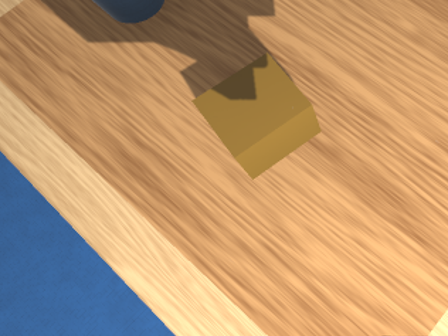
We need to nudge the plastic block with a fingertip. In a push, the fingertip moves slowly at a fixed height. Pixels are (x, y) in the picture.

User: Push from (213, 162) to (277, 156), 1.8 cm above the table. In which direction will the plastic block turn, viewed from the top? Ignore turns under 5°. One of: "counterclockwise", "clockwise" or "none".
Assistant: counterclockwise
